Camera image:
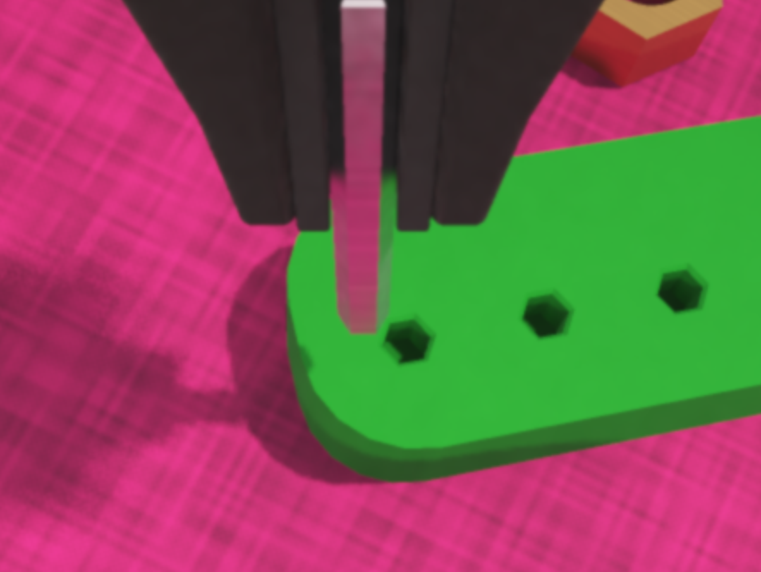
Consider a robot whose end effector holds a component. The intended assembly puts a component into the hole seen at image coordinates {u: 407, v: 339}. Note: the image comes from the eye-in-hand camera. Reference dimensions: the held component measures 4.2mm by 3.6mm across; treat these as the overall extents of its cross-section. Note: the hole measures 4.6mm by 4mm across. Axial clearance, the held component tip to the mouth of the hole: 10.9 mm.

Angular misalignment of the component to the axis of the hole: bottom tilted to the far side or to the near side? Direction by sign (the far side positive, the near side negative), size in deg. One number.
0
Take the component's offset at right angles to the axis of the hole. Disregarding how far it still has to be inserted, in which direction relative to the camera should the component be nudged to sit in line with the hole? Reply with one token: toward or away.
away
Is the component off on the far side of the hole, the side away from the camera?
No
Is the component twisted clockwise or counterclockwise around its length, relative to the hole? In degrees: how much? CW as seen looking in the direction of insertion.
13° clockwise
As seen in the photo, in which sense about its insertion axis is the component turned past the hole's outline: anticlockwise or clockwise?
clockwise
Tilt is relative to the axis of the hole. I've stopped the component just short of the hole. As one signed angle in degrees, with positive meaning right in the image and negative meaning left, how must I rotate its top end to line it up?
5°
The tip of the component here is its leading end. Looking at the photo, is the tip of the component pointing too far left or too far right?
It's pointing too far right.
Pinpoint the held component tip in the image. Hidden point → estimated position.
x=363, y=314
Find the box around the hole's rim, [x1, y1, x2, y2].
[383, 317, 430, 361]
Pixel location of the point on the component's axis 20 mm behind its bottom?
x=363, y=179
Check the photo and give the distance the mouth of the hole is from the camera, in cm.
10.4 cm
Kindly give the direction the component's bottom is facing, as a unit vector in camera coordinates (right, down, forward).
[0.00, 0.23, 0.97]
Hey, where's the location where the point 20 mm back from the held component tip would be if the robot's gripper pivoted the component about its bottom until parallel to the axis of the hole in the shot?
x=387, y=187
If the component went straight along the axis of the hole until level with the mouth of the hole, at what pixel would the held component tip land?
x=353, y=363
